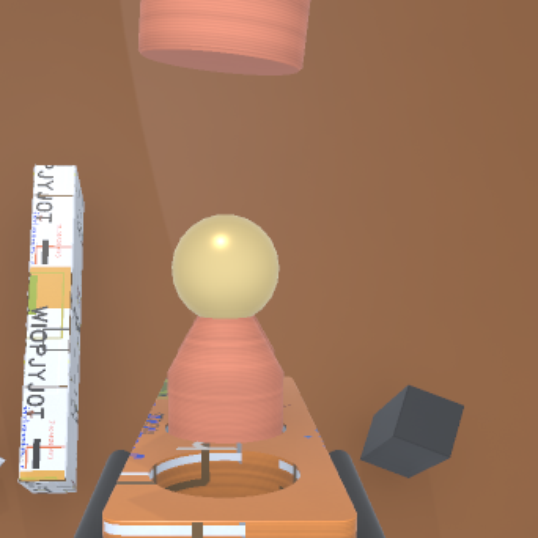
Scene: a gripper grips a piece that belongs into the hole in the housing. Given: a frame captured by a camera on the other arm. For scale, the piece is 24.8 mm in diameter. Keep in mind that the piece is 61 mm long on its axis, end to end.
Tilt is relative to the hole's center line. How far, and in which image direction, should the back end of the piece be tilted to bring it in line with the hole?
5° to the left

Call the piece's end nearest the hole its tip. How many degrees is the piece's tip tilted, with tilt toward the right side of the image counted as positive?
-5°

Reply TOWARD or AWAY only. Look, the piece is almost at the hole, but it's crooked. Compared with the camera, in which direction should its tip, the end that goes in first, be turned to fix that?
TOWARD

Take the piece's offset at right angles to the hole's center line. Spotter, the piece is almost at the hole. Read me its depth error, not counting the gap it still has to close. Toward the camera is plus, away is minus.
+3.2 mm

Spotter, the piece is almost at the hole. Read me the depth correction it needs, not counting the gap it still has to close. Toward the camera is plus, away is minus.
-3.2 mm
